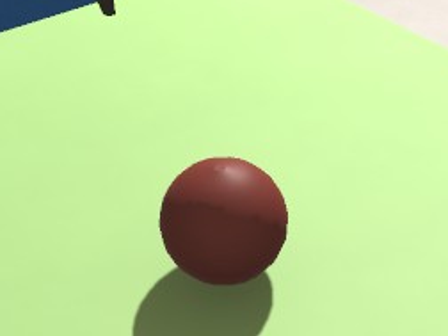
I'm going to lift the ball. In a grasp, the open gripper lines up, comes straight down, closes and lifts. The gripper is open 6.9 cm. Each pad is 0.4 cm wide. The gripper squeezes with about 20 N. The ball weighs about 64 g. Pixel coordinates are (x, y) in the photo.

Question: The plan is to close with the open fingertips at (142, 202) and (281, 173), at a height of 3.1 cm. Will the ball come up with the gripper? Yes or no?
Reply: No
